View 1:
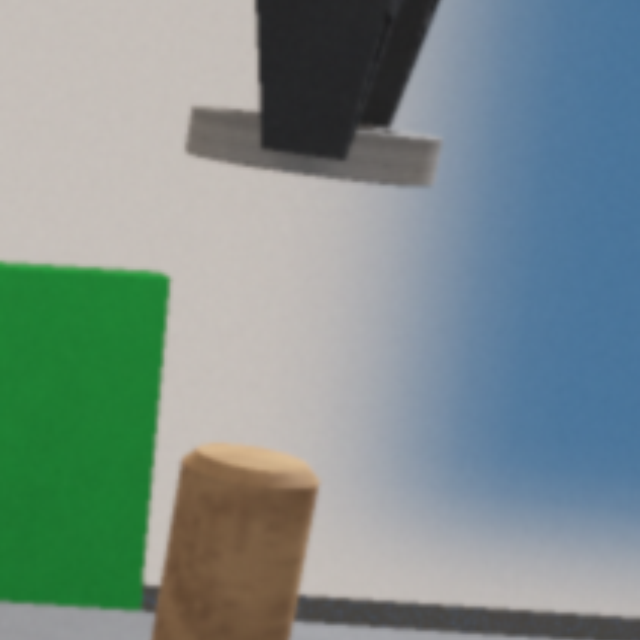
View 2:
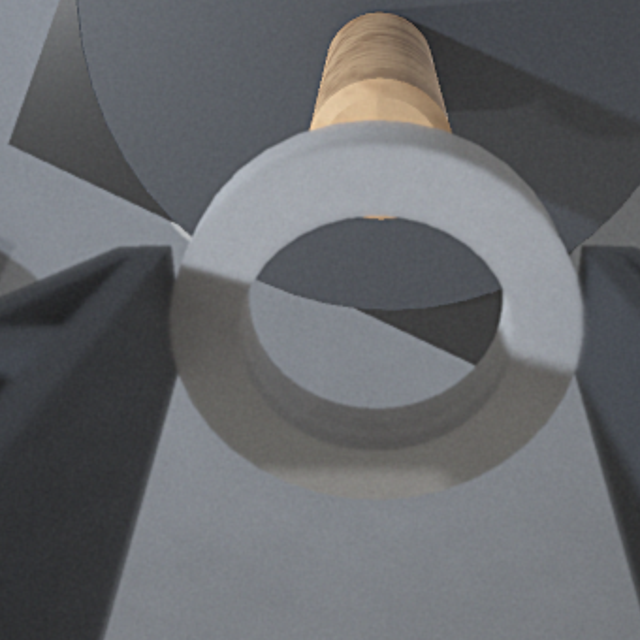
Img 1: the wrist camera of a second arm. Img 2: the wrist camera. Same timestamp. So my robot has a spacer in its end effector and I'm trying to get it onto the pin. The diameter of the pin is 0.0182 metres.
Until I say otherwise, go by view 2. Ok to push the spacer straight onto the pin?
Yes. It's lined up and straight, so slide it straight on.
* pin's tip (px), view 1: (252, 457)
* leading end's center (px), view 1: (307, 168)
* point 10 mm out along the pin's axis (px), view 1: (265, 383)
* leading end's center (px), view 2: (376, 304)
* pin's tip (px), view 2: (380, 156)
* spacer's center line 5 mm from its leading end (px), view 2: (376, 336)
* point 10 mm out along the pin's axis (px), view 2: (380, 185)
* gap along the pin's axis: 38.0 mm
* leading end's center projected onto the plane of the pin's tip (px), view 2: (376, 153)
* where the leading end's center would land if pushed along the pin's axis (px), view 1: (255, 456)
